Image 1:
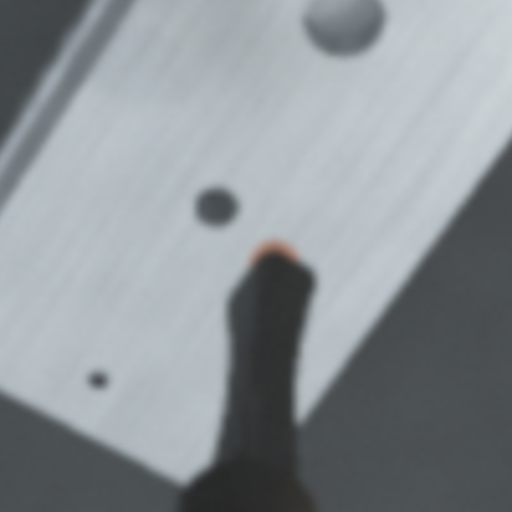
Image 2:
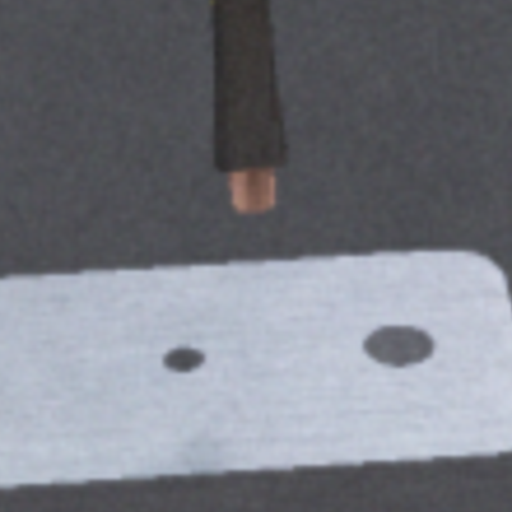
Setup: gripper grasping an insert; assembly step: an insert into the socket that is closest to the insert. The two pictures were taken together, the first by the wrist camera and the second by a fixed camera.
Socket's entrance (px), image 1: [216, 207]
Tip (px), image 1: [274, 260]
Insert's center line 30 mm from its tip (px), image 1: [252, 460]
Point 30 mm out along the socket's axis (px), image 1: [213, 369]
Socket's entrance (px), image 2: [183, 359]
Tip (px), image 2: [253, 202]
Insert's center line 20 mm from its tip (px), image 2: [242, 37]
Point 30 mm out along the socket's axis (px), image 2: [175, 135]
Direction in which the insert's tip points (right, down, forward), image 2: [0.06, 0.81, 0.58]
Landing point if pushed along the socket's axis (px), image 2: [256, 362]
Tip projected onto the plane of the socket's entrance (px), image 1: [270, 153]
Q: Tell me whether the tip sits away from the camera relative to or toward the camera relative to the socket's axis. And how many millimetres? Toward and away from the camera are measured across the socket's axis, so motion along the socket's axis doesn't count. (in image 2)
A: Toward, 1.0 mm
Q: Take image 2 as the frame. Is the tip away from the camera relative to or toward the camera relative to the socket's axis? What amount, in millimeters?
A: Toward, 1.0 mm
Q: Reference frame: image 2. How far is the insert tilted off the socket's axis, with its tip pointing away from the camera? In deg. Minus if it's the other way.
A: -4
